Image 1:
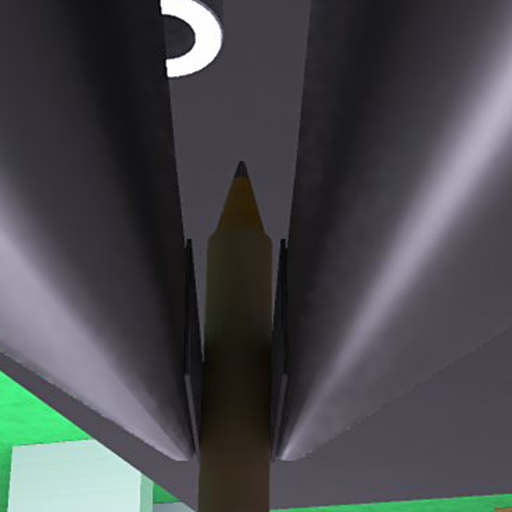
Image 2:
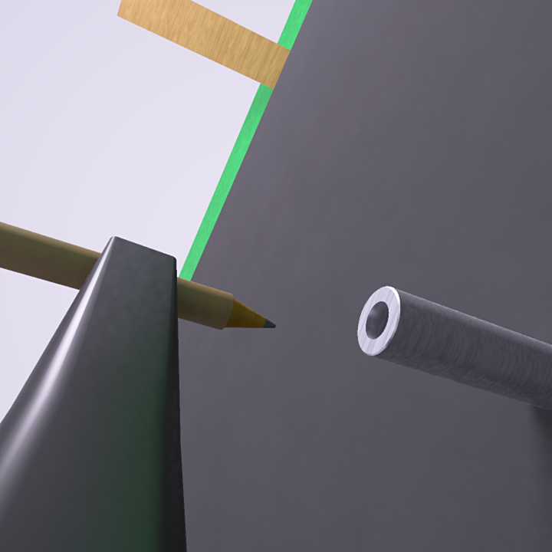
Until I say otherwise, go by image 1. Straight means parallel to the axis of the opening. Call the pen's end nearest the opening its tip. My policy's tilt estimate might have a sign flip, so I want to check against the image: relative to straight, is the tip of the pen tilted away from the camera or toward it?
The tip is tilted away from the camera.

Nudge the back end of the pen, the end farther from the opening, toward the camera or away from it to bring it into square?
Away from it

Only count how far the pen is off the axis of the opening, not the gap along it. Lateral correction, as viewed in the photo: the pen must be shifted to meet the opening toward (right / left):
Left

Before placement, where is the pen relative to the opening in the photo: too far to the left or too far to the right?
It's too far to the right.

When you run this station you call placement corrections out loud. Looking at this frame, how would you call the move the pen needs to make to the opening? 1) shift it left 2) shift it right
1

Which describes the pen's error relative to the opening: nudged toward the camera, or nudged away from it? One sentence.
It's nudged toward the camera.

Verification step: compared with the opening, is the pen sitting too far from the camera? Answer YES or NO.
NO
